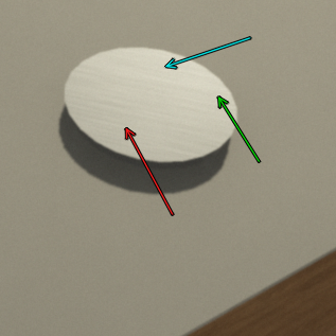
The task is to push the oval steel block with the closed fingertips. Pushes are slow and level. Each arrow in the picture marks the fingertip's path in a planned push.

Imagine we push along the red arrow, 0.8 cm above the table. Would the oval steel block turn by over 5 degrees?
Yes.
